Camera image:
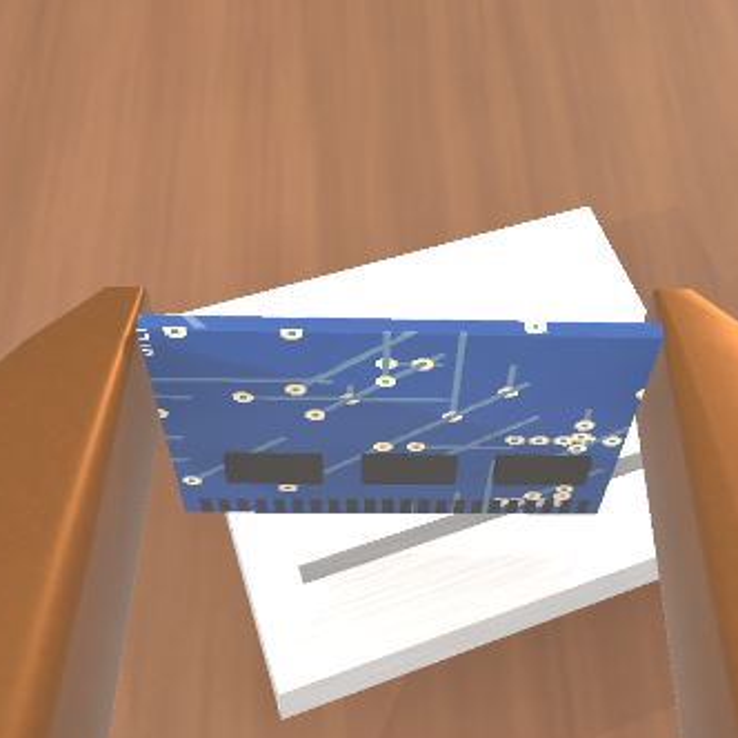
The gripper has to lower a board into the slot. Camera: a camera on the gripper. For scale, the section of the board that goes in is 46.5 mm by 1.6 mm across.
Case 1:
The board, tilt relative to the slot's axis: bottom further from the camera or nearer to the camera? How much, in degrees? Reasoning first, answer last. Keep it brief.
If it were straight, the board would be seen about 24° from end-on
It's seen about 24° from end-on
Its rear end leans 24 - 24 = 0°
Answer: 0°

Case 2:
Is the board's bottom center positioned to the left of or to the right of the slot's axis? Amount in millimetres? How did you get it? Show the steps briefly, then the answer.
Bottom at (394, 507), slot at (496, 509)
Gap along the axis ≈ 2.6 mm
Pushed straight in, it lands at (393, 516)
Its miss has a component of 100.2 px to the left
Scale that way ≈ 8.61 px/mm
Offset = 100.2 / 8.61 = 11.6 mm
Answer: Left, 11.6 mm

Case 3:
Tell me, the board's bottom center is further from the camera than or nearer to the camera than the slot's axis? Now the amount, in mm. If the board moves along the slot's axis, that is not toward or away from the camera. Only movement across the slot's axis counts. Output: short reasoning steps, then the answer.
Bottom at (394, 507), slot at (496, 509)
Gap along the axis ≈ 2.6 mm
Pushed straight in, it lands at (393, 516)
Its miss has a component of 25.0 px nearer to the camera
Scale that way ≈ 8.18 px/mm
Offset = 25.0 / 8.18 = 3.1 mm
Answer: Nearer, 3.1 mm

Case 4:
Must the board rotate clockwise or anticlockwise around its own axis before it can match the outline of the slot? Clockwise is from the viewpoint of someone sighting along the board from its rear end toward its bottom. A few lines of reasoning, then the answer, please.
Across its bottom, its midline runs from (190, 506) to (592, 508)
Matched to the slot, that would run from (194, 574) to (576, 446)
So it's rolled about 20° clockwise
Answer: Anticlockwise

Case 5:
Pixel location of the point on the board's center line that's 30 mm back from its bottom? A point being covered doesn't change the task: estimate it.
(402, 376)

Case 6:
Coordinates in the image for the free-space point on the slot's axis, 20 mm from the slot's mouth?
(515, 429)

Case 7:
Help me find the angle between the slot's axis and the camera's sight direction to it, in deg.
24°

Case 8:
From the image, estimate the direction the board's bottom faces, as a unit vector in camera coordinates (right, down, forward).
[-0.08, 0.63, 0.78]

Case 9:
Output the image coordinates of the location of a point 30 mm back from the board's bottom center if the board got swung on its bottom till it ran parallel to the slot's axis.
(405, 375)
